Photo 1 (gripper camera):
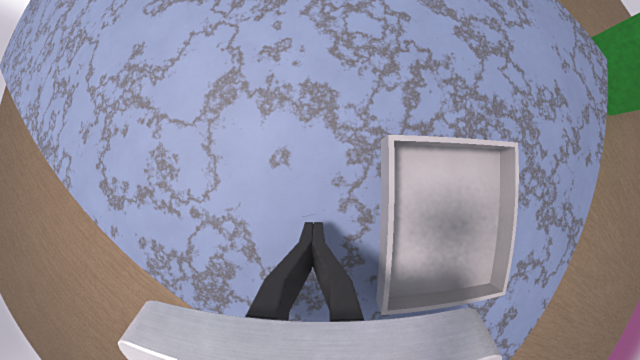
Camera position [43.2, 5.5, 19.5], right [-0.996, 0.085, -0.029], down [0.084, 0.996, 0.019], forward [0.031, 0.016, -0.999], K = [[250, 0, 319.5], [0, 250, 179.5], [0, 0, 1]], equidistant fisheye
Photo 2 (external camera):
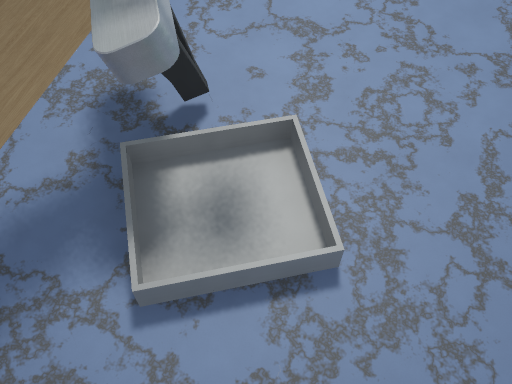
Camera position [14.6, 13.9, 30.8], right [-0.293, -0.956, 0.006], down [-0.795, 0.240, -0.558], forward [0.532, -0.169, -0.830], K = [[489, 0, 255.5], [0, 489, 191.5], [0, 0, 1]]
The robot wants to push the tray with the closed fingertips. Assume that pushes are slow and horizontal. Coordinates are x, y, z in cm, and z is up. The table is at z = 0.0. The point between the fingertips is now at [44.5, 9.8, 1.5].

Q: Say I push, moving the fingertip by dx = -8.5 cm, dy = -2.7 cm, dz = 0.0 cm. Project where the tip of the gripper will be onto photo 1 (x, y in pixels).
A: [423, 188]

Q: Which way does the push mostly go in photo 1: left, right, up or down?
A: right

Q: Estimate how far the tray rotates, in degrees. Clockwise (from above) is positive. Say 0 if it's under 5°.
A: 13
